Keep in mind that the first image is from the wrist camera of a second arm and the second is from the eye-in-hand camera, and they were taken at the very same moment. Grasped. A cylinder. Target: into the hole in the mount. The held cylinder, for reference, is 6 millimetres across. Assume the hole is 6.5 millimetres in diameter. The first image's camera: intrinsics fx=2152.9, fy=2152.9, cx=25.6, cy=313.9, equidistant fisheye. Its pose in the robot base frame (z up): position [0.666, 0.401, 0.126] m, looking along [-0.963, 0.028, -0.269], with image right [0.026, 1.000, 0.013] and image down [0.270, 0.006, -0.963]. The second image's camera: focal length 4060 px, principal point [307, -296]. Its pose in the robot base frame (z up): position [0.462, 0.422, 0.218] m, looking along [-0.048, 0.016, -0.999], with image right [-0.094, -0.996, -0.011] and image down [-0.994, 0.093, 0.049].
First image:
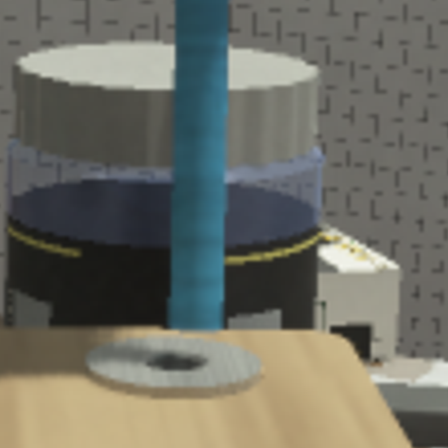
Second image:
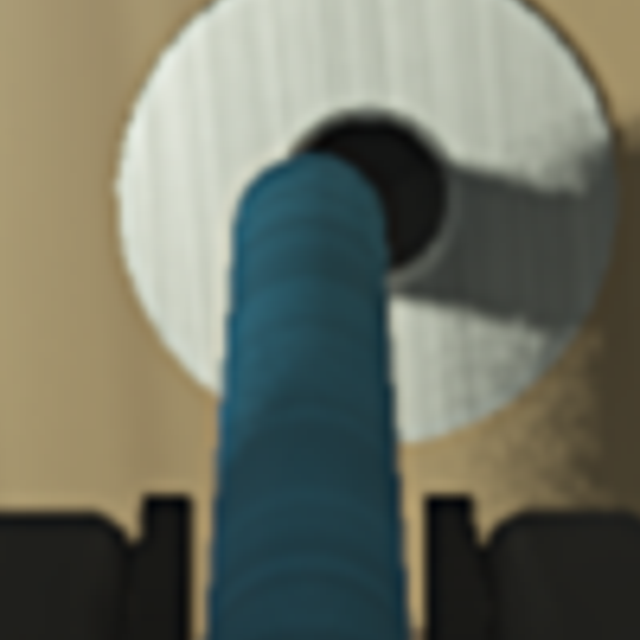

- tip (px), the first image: [195, 327]
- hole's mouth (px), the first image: [173, 361]
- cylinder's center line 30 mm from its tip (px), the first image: [201, 61]
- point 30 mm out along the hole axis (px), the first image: [181, 99]
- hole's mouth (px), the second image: [368, 199]
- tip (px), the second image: [307, 228]
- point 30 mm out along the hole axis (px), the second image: [371, 355]
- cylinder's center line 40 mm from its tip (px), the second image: [307, 589]
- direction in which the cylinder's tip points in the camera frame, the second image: [0.00, -0.14, 0.99]
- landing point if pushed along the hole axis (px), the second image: [309, 211]
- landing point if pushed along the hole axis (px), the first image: [194, 360]
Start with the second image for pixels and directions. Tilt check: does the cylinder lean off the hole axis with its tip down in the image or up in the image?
up
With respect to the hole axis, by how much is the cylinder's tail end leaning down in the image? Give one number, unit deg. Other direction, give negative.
5
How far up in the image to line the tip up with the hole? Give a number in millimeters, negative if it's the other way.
0.5
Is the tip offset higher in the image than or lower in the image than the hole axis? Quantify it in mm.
lower, 0.5 mm
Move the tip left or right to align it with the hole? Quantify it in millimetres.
right, 2.4 mm
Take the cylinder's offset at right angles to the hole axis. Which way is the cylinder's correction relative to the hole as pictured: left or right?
Right
